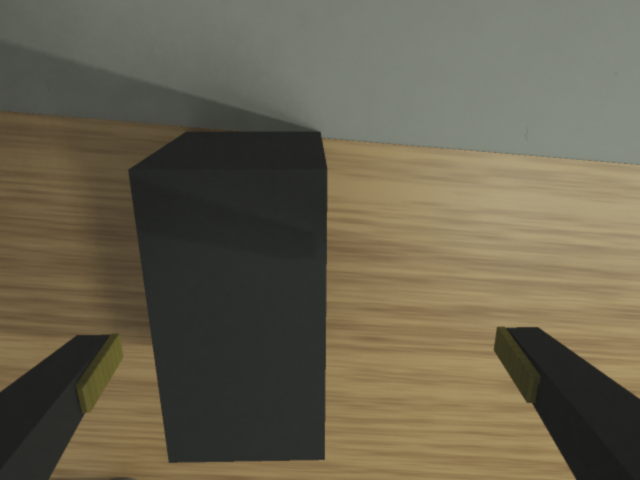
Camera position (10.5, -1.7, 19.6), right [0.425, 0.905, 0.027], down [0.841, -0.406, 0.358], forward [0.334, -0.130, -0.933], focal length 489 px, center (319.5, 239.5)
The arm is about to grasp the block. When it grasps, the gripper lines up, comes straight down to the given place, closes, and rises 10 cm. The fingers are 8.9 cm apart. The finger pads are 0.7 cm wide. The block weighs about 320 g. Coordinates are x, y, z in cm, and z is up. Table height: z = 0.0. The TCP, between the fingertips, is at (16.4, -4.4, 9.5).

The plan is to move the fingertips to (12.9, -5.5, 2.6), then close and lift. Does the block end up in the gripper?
Yes.
